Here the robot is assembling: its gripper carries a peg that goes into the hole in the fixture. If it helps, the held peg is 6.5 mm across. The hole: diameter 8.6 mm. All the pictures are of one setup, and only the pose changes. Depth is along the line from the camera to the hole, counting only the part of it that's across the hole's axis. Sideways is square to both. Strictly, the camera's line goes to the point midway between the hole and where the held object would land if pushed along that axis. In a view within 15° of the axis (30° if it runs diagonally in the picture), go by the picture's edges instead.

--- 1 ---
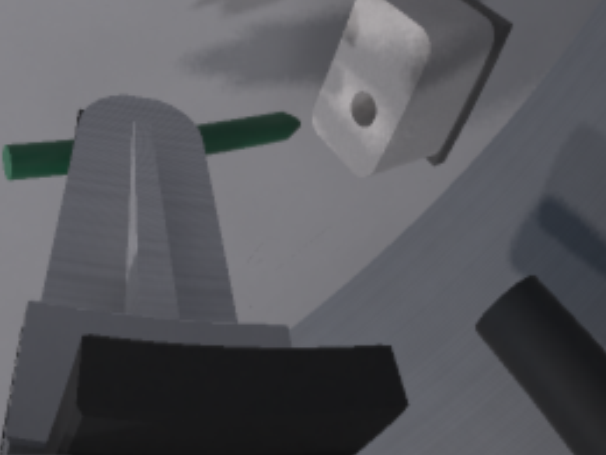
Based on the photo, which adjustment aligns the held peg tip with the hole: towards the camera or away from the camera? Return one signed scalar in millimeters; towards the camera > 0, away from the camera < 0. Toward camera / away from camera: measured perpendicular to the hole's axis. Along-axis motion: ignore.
0

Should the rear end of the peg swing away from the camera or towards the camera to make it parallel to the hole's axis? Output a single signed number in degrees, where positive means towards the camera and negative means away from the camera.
0

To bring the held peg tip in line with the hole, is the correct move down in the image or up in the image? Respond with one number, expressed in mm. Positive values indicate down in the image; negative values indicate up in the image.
0

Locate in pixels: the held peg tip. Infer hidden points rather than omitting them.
(296, 123)

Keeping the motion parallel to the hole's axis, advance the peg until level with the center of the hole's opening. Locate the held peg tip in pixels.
(363, 109)

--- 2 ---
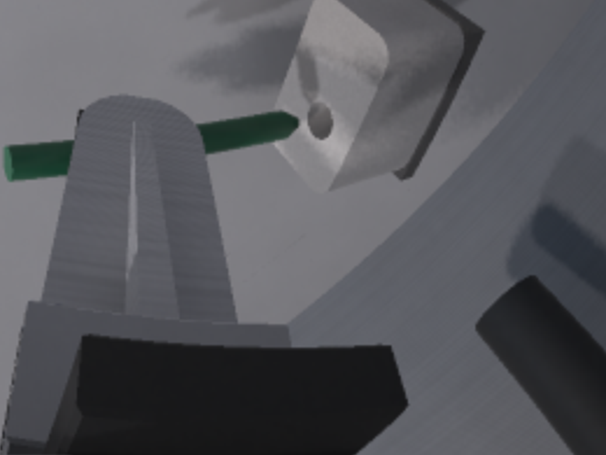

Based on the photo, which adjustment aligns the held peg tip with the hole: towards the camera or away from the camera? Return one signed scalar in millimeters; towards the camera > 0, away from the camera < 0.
2

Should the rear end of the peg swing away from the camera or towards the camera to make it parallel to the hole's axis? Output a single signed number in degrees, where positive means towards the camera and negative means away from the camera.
0

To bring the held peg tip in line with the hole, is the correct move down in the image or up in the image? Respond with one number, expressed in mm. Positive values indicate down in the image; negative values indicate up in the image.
1

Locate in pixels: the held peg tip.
(295, 122)

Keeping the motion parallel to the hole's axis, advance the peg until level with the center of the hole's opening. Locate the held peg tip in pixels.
(314, 118)

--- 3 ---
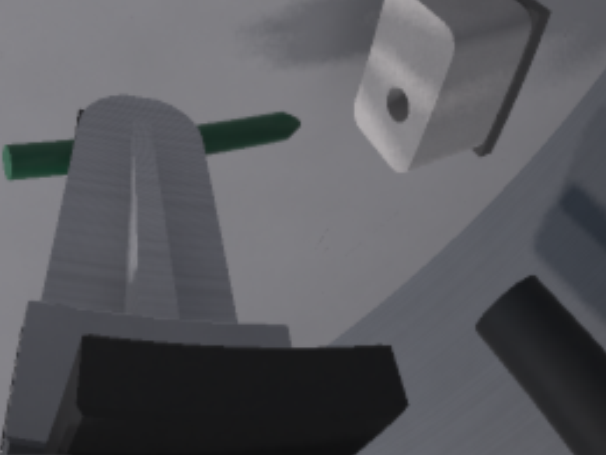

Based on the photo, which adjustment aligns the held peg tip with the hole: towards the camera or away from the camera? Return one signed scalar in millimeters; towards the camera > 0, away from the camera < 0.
1

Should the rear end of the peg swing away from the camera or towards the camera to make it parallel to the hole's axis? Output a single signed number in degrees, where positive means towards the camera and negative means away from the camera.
-11

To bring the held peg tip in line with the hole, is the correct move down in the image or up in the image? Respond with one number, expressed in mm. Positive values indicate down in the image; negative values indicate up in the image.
1

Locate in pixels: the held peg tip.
(296, 123)

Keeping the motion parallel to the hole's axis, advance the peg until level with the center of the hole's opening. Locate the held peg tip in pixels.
(393, 100)
